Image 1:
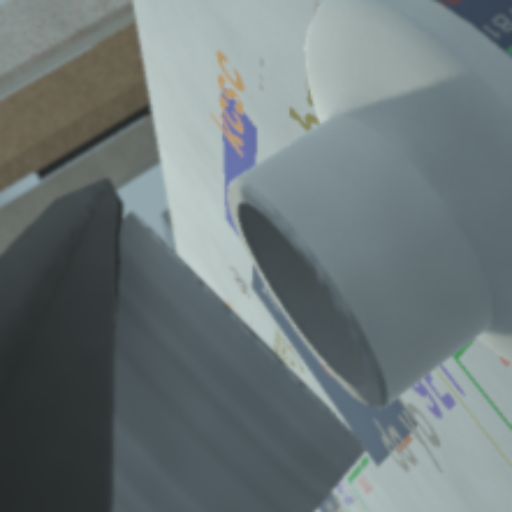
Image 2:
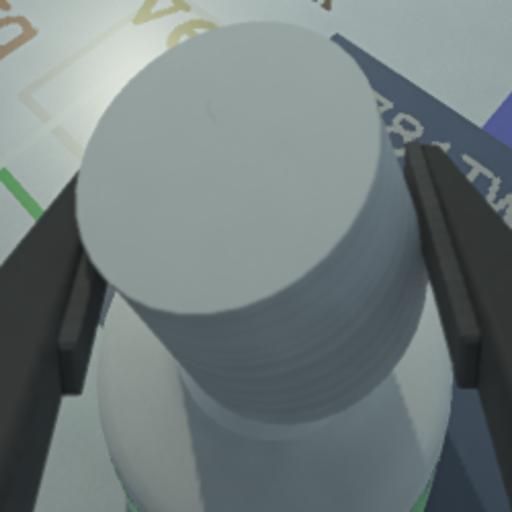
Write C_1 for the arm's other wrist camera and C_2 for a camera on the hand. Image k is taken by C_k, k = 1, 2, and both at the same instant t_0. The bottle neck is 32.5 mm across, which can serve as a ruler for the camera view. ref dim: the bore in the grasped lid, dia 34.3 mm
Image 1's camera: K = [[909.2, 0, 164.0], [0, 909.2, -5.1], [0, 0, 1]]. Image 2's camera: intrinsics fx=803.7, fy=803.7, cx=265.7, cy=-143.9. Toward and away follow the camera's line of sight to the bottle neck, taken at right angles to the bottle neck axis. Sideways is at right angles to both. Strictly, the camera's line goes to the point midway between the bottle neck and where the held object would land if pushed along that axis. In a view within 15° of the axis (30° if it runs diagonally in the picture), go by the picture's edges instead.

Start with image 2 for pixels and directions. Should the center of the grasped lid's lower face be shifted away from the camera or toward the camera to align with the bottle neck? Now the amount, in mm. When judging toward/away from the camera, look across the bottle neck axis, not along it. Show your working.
Image 2: leading end at [294, 269], bottle neck at [270, 274]
Image 1: leading end at [243, 322], bottle neck at [297, 293]
Let g be the gap along the axis, d the offset away from image 2's camera, and s the offset to the right in image 2
s ≈ 3.6 mm
In image 2 it looks 0.4 mm out along the axis: 0.44 g + 0.9 d - 0.03 s = 0.4
In image 1 it looks 7.3 mm out along the axis: 0.98 g + 0.17 d - 0.12 s = 7.3
Solving: g = 8.5 mm, d = -3.6 mm
So: Away, 3.6 mm
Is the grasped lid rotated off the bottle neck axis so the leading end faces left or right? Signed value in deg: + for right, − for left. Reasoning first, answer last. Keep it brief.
Leading end at [294, 269]
30 mm back along its center line: [227, 152]
If it were straight, that would be at [294, 145]
The difference has a component of 66.4 px left
At about 8.32 px/mm, that's 66.4 / 8.32 = 8.0 mm
Its tail end leans asin(8.0 / 30) = 15° that way, so its leading end points right
So: 15
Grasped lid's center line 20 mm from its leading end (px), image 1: [126, 453]
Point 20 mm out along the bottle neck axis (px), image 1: [165, 386]
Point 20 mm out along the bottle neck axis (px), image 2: [267, 202]
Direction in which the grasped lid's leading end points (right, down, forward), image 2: [0.29, 0.77, 0.57]
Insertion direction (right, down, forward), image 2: [0.02, 0.80, 0.60]
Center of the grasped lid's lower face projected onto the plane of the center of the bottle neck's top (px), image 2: [294, 298]
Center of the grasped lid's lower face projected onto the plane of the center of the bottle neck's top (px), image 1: [300, 282]
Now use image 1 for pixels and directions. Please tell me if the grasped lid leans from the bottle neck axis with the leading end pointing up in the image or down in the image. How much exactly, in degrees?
Up, 13 deg
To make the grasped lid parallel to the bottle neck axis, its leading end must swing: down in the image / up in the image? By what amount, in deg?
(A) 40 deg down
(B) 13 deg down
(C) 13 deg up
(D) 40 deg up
B
